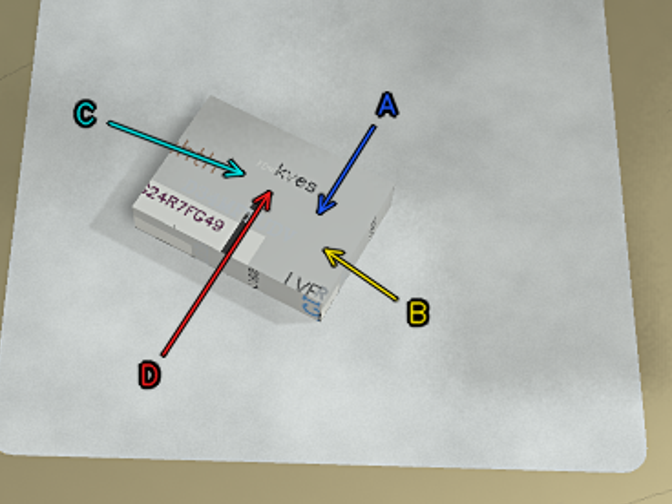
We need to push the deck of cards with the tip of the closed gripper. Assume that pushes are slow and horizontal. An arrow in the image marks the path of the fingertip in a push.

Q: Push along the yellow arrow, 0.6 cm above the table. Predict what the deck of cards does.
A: It slides along with almost no turn.
